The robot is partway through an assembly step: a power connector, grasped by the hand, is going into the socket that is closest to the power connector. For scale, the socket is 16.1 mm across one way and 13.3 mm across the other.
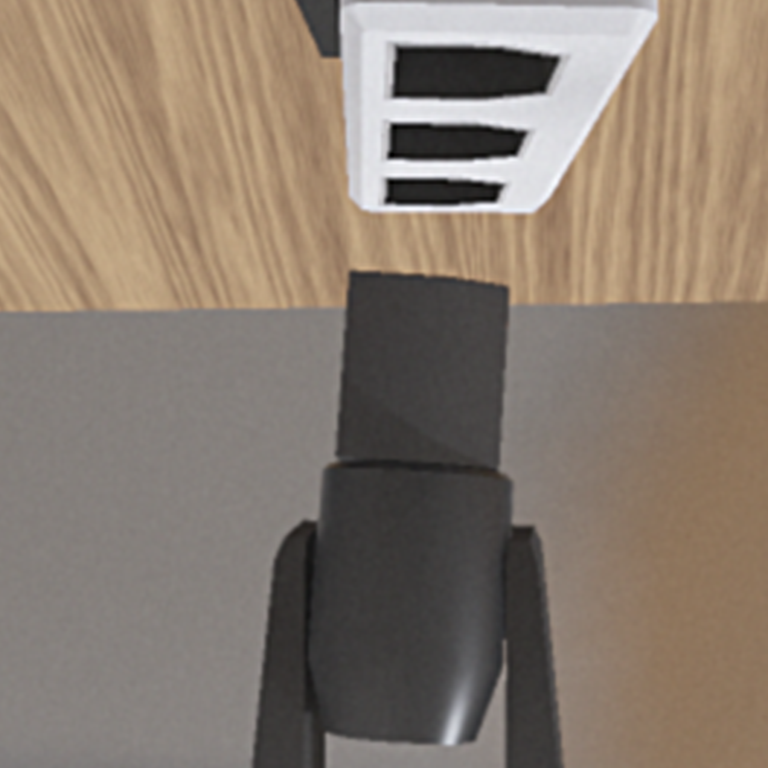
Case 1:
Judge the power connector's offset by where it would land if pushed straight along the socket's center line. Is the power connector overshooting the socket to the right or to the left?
left
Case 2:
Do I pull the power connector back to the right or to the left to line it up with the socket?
right
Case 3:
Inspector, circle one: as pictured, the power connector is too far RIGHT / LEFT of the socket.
Left
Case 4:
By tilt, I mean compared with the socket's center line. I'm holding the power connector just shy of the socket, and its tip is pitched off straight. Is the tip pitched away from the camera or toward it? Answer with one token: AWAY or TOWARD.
AWAY
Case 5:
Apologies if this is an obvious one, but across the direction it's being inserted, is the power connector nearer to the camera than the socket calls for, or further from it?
further
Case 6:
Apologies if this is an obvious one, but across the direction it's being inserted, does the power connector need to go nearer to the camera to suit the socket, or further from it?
nearer
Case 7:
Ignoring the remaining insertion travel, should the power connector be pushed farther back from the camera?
No.
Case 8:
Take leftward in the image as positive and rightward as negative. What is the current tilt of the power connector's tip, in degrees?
-4°
